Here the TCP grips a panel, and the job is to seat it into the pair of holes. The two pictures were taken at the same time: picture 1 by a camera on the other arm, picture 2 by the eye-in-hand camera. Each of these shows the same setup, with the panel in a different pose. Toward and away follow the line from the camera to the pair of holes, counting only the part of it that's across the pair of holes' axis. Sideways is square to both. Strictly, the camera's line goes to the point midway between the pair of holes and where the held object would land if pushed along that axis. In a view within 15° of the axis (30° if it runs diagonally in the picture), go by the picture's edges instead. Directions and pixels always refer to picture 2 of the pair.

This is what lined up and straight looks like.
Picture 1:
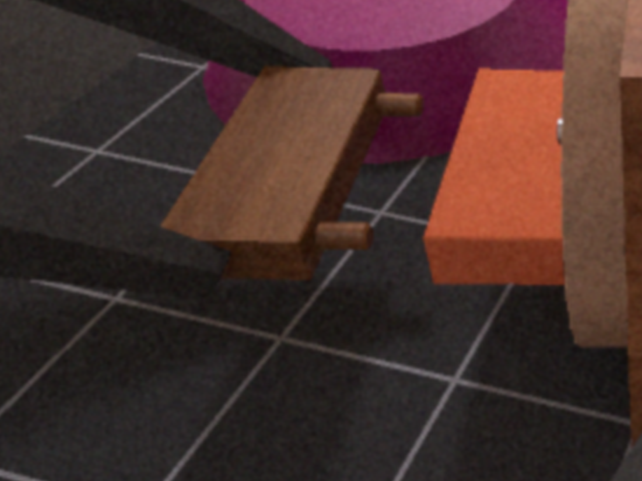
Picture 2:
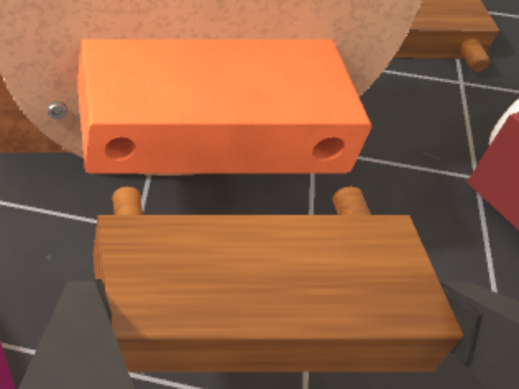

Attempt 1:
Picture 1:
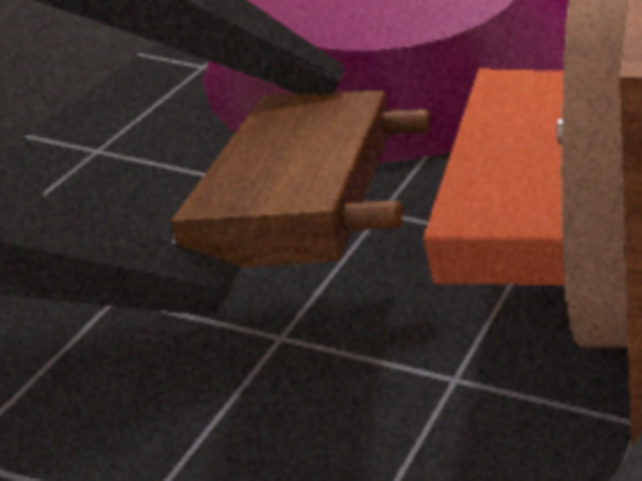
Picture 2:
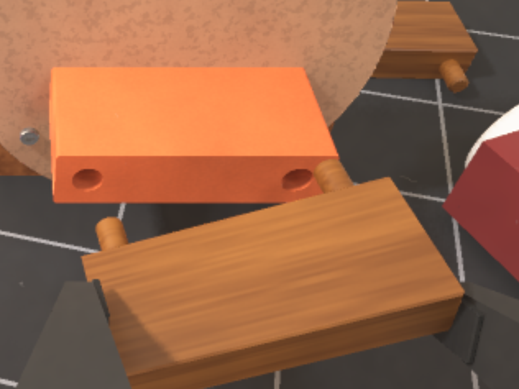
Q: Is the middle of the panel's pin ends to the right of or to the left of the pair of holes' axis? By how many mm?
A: Right, 3.8 mm

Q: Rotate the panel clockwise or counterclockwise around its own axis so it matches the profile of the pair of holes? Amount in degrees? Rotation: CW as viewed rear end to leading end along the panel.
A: Clockwise, 14°

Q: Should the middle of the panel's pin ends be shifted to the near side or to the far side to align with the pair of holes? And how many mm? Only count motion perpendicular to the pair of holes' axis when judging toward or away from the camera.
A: Far side, 2.2 mm

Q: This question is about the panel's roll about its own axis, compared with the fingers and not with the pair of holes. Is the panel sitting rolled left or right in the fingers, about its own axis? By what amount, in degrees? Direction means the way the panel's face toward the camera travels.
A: Left, 14°

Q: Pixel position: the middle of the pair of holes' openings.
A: [192, 180]

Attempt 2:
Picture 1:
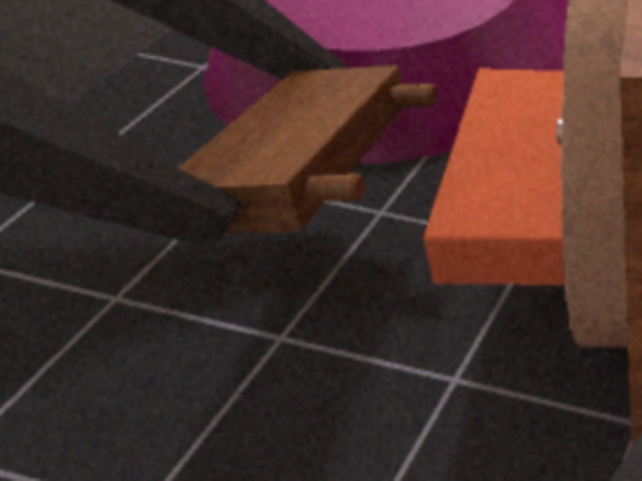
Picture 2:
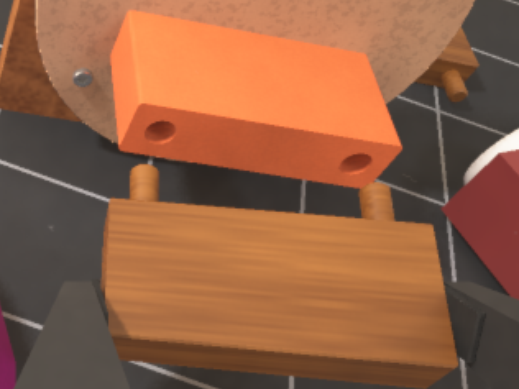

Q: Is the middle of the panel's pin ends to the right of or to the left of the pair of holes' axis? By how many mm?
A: Left, 1.7 mm

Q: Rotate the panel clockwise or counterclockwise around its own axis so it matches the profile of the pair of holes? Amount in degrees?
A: Clockwise, 12°

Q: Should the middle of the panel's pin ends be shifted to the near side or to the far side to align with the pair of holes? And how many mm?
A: Far side, 6.3 mm

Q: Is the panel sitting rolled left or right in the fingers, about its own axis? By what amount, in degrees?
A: 0°

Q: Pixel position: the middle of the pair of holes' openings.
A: [260, 148]

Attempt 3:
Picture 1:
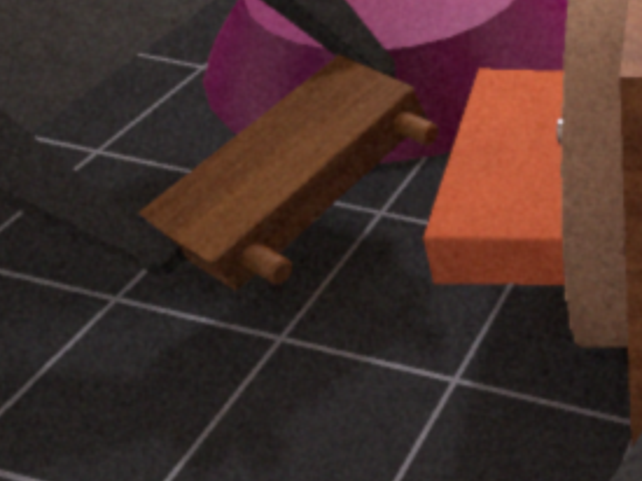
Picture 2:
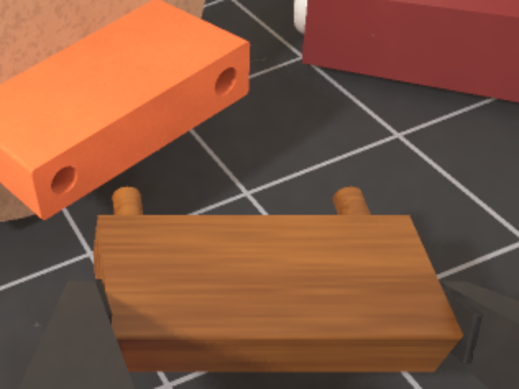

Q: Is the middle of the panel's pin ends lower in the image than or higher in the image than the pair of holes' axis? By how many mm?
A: Lower, 1.3 mm

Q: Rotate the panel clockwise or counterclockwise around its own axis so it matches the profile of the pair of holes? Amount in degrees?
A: Counterclockwise, 10°

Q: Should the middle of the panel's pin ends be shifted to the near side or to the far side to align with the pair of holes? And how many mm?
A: Near side, 7.9 mm

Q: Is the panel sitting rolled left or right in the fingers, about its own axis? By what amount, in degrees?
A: 0°

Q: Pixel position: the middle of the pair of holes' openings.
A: [147, 129]
